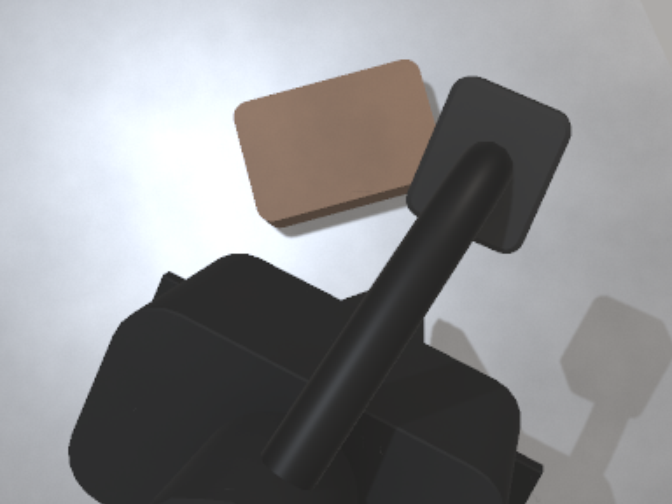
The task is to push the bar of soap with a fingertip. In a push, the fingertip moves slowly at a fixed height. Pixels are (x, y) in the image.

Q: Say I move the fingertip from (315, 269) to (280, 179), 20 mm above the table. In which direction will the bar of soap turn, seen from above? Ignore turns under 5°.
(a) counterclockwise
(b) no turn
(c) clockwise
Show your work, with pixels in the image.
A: In the image, it goes mostly up.
The center of mass is at (341, 145).
The push's line passes left of the center of mass.
Pushing up, left of the center of mass, turns it clockwise.
Answer: c
